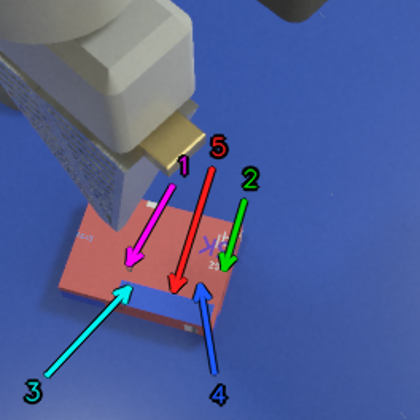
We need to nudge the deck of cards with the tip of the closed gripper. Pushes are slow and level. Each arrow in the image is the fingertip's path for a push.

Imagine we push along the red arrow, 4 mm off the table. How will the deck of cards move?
It slides, and turns clockwise by about 40° (seen from above).
